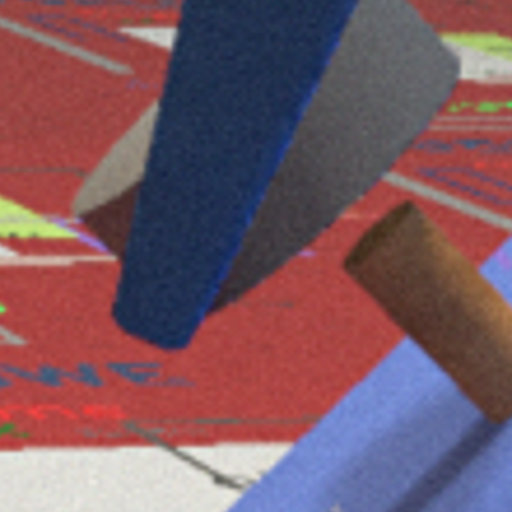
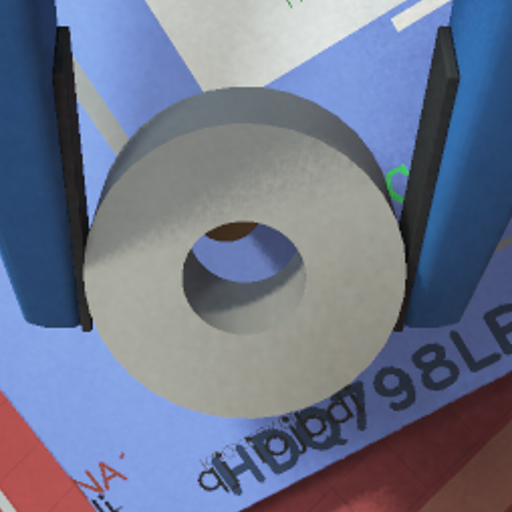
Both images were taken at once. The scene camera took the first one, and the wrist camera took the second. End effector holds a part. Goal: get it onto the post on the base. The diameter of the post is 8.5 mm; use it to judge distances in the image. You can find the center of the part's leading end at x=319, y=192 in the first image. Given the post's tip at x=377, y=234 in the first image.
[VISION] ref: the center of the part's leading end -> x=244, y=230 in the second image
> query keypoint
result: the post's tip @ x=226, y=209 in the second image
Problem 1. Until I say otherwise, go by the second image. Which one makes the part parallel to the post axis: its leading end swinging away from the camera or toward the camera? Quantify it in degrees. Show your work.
Leading end at x=244, y=230
10 mm back along its center line: x=244, y=266
If it were straight, that would be at x=247, y=266
The difference has a component of 0.4 px toward the camera
At about 8.58 px/mm, that's 0.4 / 8.58 = 0.0 mm
Its tail end leans asin(0.0 / 10) = 0° that way
Answer: 0 deg

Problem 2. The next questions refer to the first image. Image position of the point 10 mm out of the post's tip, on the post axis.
x=299, y=153

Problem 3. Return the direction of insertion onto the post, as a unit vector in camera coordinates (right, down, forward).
[0.68, 0.71, 0.17]

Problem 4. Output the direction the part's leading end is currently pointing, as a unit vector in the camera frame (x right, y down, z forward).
[0.67, 0.73, 0.14]

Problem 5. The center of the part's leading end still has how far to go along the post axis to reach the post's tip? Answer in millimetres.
6.7 mm

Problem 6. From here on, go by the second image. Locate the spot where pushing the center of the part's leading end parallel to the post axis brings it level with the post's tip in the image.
x=242, y=208

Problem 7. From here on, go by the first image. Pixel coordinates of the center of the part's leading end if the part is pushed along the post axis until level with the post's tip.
x=371, y=246

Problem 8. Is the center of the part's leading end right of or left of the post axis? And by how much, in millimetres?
left, 1.1 mm

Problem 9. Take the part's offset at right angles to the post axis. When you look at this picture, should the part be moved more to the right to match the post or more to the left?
right
